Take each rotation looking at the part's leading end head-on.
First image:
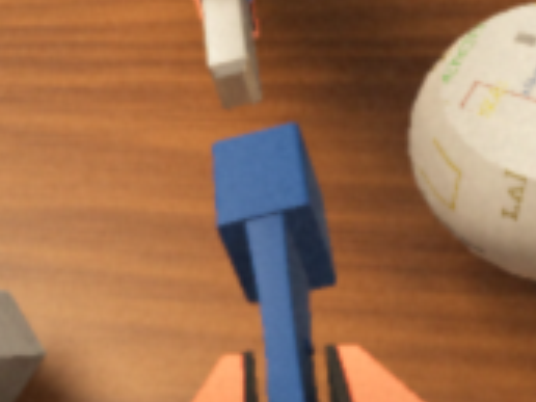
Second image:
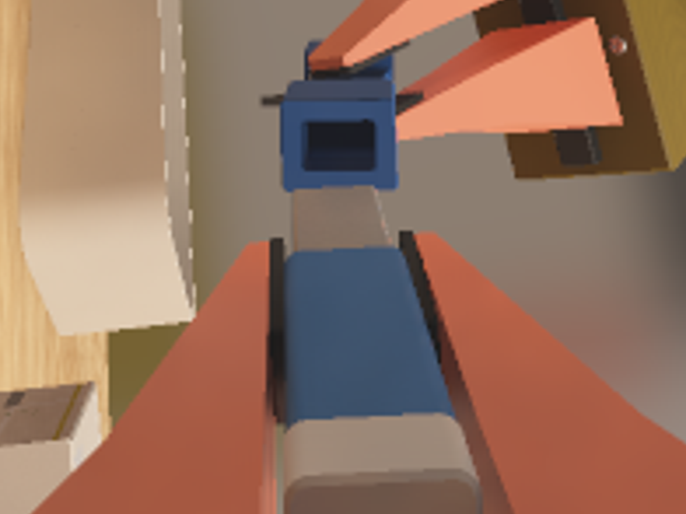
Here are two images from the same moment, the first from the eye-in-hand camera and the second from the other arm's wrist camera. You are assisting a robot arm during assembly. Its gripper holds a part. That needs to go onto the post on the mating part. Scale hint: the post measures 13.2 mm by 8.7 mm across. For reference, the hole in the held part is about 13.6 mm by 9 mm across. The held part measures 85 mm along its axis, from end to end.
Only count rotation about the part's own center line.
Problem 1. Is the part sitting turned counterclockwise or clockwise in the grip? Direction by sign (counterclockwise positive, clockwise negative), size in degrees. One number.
-12
